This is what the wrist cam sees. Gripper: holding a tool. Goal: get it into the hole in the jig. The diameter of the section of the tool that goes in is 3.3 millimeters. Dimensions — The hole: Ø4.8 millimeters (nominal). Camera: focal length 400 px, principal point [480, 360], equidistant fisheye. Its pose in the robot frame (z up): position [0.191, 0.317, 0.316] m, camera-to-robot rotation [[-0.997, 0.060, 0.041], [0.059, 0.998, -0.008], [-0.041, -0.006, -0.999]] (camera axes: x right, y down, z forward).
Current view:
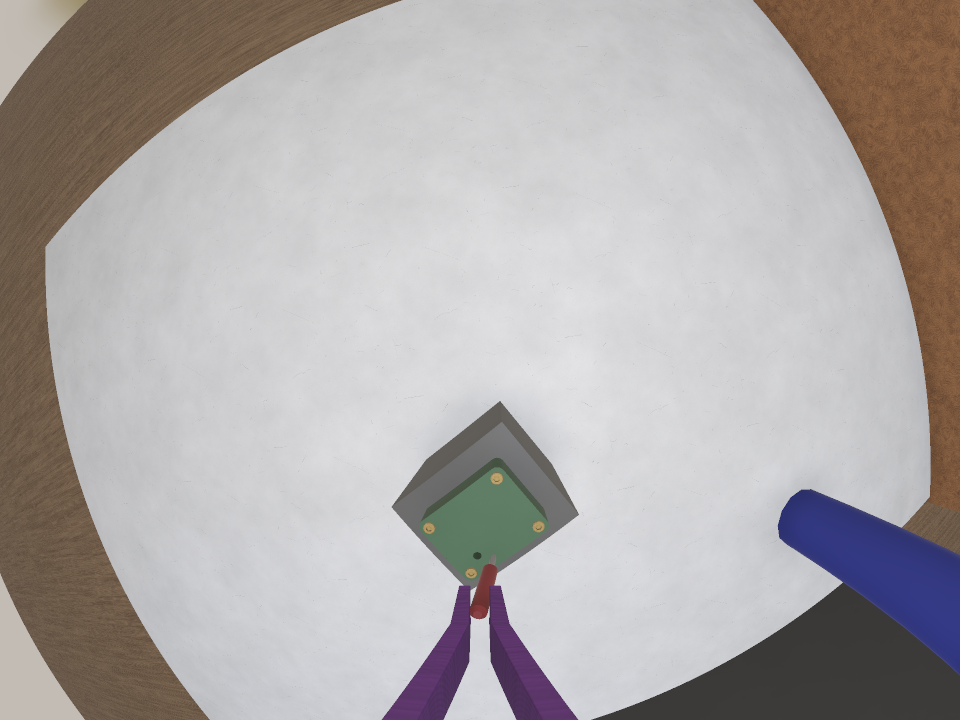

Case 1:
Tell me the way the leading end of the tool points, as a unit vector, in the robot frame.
[-0.11, 0.01, -0.99]

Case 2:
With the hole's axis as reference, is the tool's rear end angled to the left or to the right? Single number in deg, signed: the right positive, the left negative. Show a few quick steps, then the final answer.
Leading end at [494, 553]
50 mm back along its center line: [481, 601]
If it were straight, that would be at [493, 602]
The difference has a component of 12.3 px to the left
At about 2.26 px/mm, that's 12.3 / 2.26 = 5.4 mm
Its rear end leans asin(5.4 / 50) = 6° that way, so its leading end points to the right
Answer: -6

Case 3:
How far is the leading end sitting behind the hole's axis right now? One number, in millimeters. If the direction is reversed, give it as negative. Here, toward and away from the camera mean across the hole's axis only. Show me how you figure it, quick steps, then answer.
Leading end at [494, 553], hole at [477, 555]
Gap along the axis ≈ 0.2 mm
Pushed straight in, it lands at [494, 553]
Its miss has a component of 3.1 px toward the viewer
Scale that way ≈ 1.53 px/mm
Offset = 3.1 / 1.53 = 2.0 mm
Answer: -2.0

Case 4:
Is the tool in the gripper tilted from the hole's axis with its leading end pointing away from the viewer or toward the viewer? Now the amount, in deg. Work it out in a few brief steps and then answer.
Leading end at [494, 553]
50 mm back along its center line: [481, 601]
If it were straight, that would be at [493, 602]
The difference has a component of 0.0 px toward the viewer
At about 1.76 px/mm, that's 0.0 / 1.76 = 0.0 mm
Its rear end leans asin(0.0 / 50) = 0° that way
Answer: 0°

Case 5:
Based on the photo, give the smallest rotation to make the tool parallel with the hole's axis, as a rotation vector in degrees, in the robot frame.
[-1, -6, 0]

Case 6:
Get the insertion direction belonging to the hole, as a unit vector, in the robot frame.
[0.00, 0.00, -1.00]

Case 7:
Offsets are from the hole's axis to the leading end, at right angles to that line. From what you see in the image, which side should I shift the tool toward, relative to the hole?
The left

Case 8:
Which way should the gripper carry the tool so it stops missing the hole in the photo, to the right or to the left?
It should carry it to the left.
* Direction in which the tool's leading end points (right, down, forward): [0.15, 0.01, 0.99]
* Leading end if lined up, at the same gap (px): [477, 556]
